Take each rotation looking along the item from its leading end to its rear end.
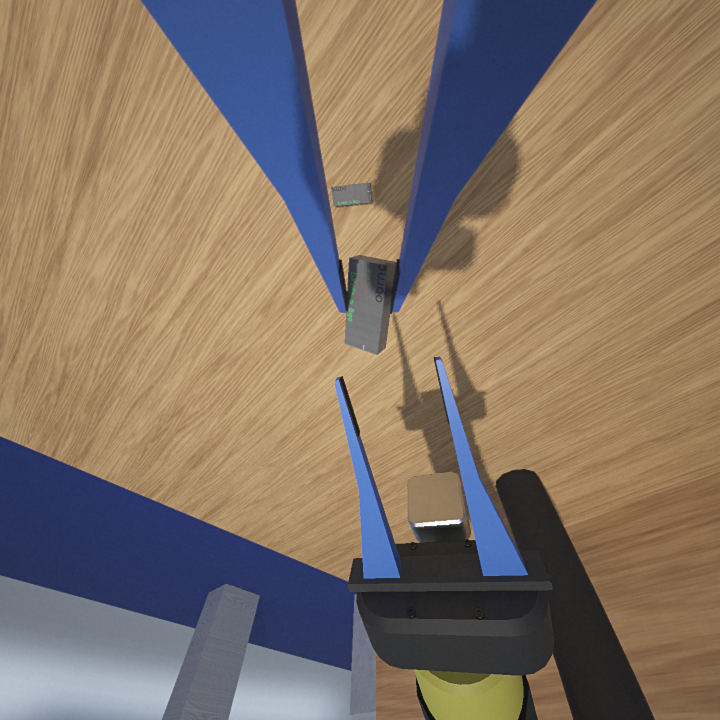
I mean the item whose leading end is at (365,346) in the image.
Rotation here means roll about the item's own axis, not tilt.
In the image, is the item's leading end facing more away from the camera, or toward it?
away
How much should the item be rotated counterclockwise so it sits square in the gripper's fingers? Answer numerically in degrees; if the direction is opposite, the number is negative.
-29
